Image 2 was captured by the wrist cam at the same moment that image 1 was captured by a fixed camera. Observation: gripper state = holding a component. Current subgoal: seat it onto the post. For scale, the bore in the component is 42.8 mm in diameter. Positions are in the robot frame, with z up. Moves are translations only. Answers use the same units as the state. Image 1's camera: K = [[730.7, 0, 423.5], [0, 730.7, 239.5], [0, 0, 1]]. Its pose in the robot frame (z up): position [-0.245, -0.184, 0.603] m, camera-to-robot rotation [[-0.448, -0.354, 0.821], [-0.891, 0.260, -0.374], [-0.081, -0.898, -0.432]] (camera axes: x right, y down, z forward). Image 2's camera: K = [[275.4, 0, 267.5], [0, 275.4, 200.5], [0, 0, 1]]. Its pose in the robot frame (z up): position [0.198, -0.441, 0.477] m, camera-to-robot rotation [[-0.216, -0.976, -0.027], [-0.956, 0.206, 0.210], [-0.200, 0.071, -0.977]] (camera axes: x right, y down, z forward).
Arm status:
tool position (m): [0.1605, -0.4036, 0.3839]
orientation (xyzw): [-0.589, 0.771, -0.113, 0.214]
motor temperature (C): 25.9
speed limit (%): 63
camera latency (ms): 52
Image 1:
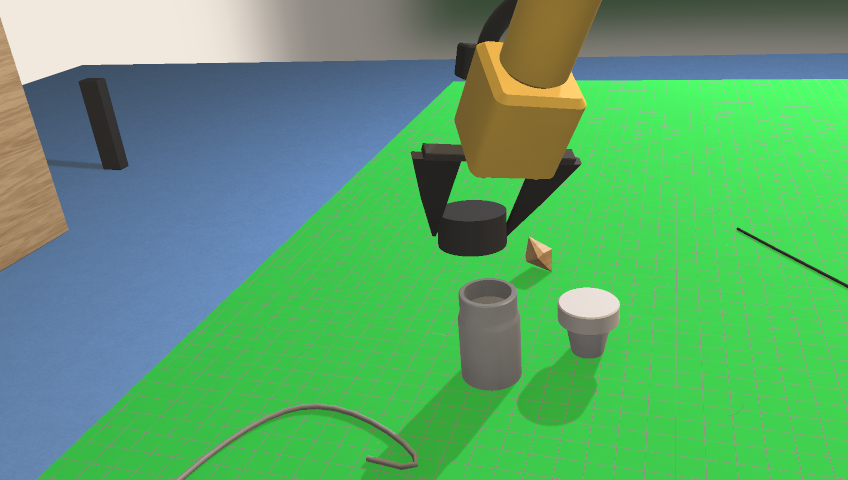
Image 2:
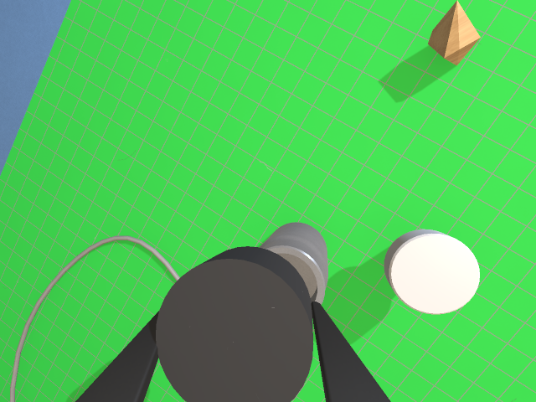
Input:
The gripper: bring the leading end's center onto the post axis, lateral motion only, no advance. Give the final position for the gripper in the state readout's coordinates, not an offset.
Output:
[0.1540, -0.4102, 0.3839]
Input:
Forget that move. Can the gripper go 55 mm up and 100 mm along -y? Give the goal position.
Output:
[0.1605, -0.5036, 0.4389]
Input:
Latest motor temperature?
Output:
25.9 C
